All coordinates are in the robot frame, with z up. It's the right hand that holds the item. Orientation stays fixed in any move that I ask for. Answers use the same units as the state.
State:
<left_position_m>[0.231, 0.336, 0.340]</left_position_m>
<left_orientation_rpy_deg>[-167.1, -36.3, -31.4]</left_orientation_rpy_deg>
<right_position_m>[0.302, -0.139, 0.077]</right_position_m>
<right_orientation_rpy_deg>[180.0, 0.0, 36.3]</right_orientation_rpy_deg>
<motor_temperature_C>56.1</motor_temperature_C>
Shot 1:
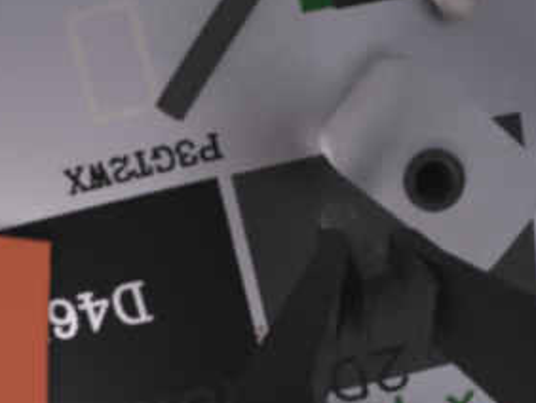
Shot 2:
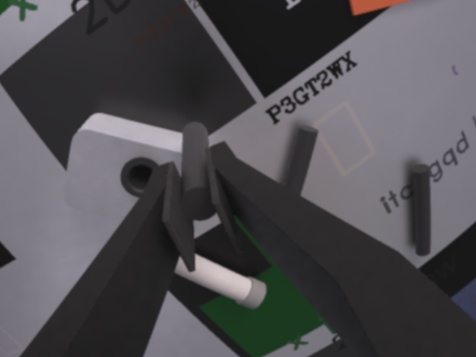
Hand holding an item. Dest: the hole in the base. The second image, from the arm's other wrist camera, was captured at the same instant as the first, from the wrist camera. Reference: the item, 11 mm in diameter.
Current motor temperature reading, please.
56.1 C
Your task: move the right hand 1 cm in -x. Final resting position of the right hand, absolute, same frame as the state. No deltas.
[0.292, -0.139, 0.077]
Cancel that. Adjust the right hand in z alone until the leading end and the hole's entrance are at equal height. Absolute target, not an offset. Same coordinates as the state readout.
[0.302, -0.139, 0.075]
